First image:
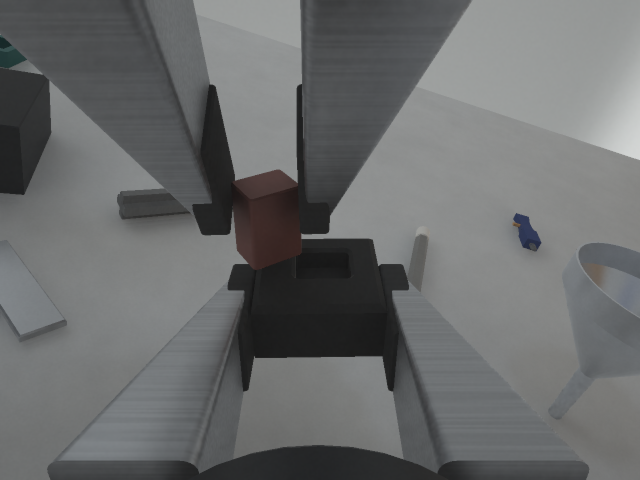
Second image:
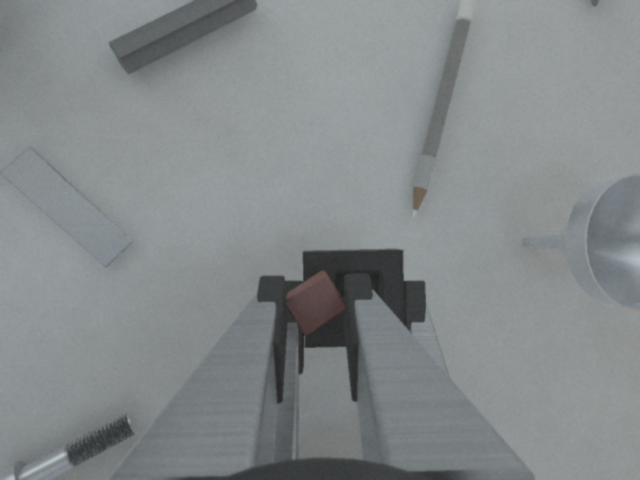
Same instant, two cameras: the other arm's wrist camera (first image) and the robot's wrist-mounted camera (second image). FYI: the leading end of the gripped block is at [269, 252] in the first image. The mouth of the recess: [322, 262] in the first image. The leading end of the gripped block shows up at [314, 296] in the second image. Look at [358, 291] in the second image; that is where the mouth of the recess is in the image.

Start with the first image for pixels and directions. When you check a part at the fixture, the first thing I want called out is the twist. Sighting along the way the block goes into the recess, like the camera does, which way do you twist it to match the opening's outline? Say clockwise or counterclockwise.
clockwise

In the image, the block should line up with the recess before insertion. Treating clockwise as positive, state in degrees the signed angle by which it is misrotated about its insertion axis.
-32°

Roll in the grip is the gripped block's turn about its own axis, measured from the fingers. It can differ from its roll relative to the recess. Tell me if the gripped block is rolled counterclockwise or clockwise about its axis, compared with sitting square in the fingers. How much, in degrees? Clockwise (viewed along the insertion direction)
Counterclockwise, 32 degrees

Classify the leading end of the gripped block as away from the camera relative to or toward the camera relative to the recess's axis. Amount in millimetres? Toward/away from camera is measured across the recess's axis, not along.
Toward, 0.3 mm

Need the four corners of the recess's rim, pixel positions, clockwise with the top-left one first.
[295, 250], [348, 249], [351, 275], [295, 276]

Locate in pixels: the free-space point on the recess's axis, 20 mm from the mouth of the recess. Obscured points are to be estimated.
[323, 202]

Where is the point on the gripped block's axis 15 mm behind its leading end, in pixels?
[266, 206]

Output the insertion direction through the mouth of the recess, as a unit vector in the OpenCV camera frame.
[0.00, 0.83, 0.56]

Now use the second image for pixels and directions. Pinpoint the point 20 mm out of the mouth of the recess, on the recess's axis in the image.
[364, 298]

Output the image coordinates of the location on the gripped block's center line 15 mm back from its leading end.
[315, 302]

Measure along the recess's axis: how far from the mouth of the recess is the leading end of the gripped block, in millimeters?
4.4 mm

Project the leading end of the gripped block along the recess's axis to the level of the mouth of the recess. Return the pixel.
[314, 294]

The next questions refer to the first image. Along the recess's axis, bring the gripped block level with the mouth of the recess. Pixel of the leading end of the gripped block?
[269, 264]

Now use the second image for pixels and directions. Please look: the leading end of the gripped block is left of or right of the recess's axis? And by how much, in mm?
Left, 15.3 mm
